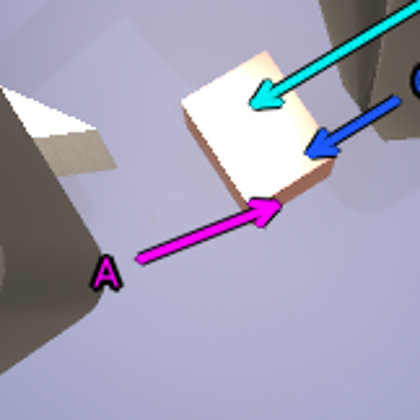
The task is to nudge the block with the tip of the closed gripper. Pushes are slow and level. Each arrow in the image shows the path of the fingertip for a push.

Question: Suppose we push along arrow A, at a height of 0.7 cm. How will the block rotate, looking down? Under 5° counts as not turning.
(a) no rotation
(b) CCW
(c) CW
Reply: b
